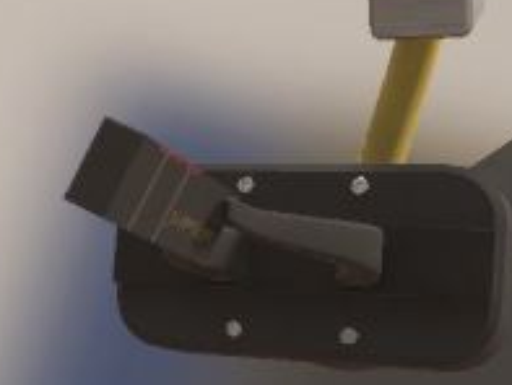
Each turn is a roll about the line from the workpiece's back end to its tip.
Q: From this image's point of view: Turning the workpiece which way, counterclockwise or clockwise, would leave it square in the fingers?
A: Counterclockwise
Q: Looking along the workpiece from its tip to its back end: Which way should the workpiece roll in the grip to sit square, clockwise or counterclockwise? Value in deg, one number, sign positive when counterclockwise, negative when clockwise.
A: 23.6
